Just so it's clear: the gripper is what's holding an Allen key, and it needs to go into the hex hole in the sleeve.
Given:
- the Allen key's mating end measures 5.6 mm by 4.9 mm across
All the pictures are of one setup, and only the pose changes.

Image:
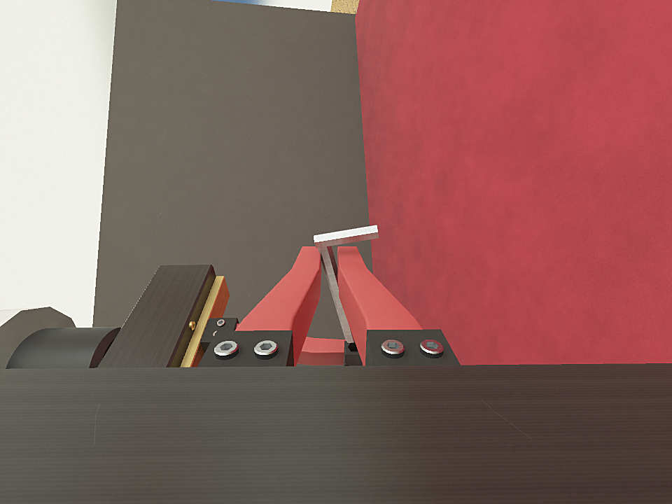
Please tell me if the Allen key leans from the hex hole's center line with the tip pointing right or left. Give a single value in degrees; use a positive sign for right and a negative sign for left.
+12
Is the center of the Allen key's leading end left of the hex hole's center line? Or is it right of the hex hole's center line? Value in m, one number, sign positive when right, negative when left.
-0.0017
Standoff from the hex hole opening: 0.0062 m

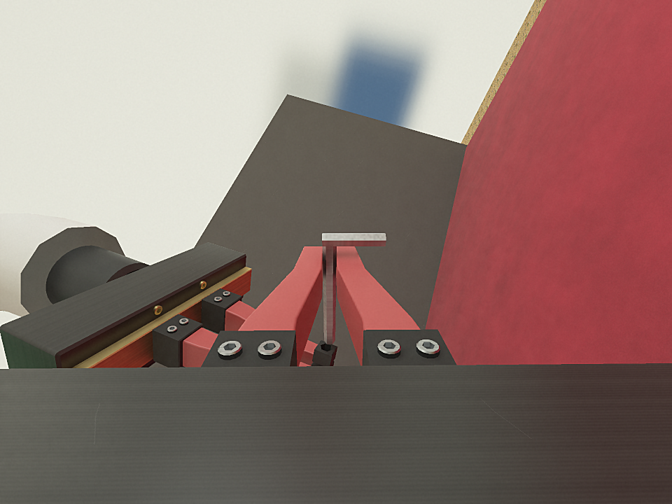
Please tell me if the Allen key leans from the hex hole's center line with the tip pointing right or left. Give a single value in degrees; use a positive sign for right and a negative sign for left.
+8
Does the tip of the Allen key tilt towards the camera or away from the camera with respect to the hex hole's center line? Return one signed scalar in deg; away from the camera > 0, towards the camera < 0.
+16
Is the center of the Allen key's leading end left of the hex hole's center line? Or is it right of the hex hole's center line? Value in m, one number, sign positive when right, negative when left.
+0.0009
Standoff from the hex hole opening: 0.0022 m

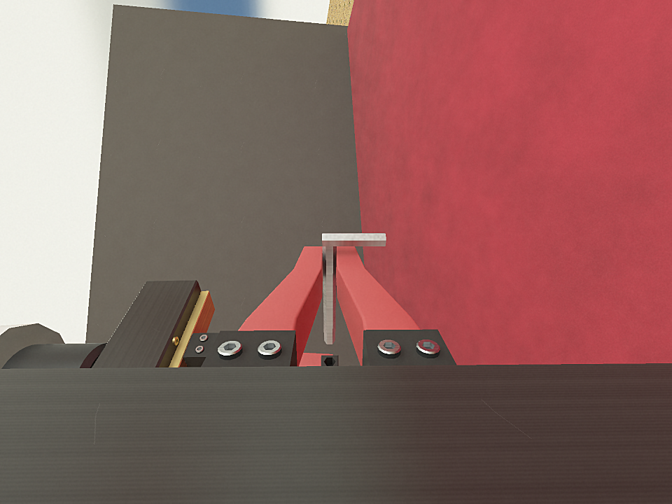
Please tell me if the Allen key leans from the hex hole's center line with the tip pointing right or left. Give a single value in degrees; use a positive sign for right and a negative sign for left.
0
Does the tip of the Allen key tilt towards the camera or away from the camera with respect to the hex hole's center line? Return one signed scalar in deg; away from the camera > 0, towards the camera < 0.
0
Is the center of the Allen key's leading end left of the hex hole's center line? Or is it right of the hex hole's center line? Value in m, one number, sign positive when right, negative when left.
0.0000
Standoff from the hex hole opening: 0.0175 m

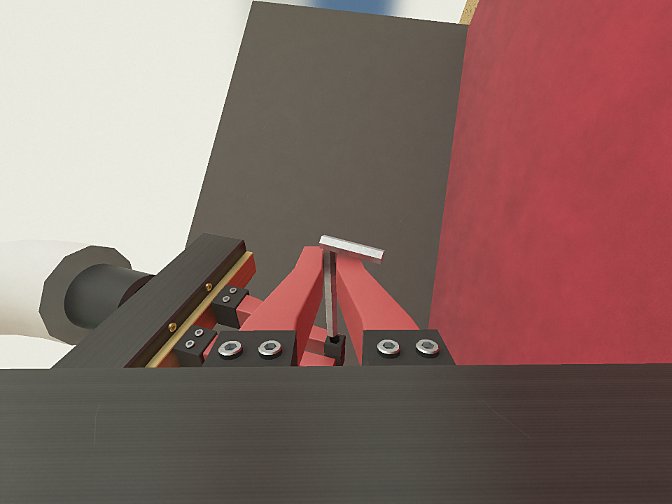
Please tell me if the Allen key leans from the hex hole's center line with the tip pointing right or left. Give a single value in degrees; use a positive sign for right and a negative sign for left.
+1
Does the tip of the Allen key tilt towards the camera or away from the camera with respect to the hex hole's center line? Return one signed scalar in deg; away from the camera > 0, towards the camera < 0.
+6
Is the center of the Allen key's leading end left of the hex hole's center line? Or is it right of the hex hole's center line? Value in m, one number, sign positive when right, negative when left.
-0.0014
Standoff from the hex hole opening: 0.0048 m

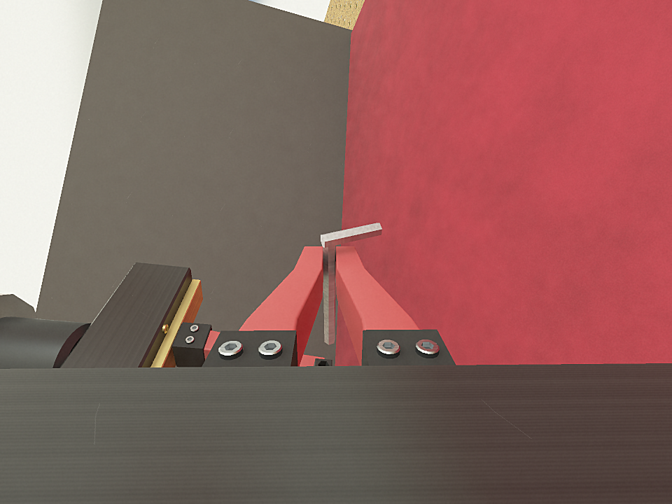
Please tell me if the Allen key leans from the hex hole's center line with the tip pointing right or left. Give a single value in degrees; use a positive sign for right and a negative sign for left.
+9
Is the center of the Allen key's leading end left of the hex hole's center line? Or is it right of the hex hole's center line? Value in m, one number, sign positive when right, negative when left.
-0.0001
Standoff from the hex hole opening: 0.0211 m

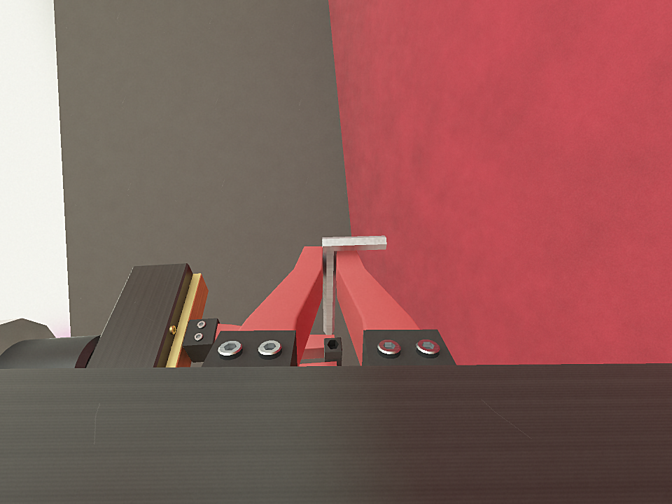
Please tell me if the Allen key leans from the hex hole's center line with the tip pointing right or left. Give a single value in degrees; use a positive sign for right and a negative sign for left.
0
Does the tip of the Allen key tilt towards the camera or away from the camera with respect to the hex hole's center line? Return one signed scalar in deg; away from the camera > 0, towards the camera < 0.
0
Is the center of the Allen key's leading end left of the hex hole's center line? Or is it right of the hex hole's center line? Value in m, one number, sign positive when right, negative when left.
-0.0023
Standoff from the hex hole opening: 0.0101 m

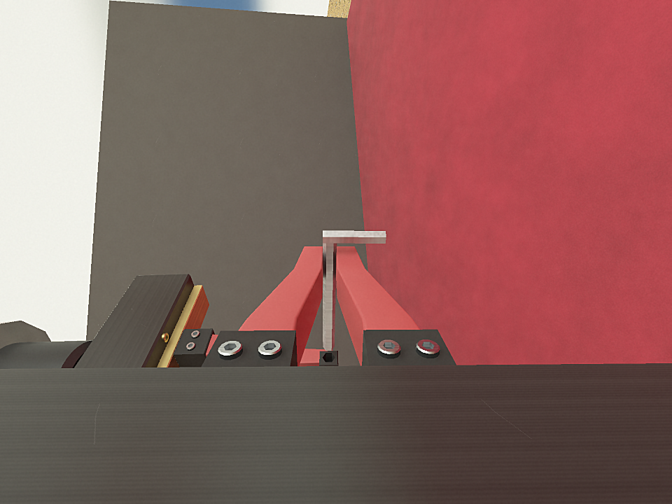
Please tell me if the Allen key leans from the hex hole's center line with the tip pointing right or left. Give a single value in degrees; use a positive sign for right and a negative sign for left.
-2
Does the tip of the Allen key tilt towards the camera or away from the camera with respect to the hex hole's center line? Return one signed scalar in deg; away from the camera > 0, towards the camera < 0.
-6
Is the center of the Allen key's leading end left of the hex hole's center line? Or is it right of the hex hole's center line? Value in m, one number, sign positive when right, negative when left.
+0.0001
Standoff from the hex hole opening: 0.0060 m

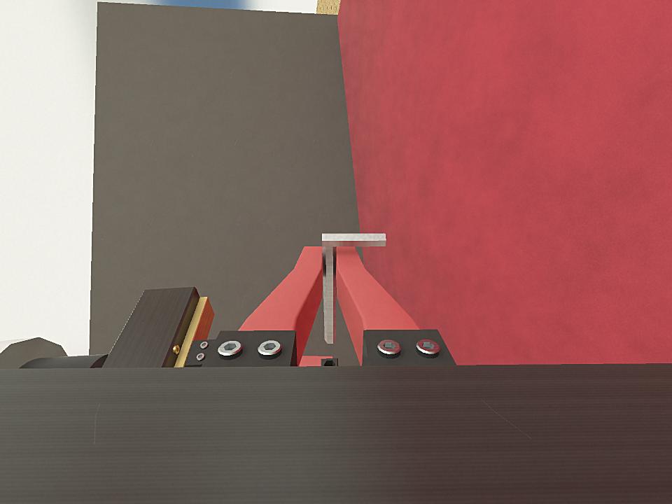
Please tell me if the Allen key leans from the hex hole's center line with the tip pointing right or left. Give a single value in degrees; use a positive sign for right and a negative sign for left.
-1
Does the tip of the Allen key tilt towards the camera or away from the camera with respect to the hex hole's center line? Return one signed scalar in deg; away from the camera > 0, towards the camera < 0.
-1
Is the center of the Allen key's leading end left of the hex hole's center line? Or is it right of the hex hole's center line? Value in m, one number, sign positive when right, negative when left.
+0.0010
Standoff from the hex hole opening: 0.0205 m
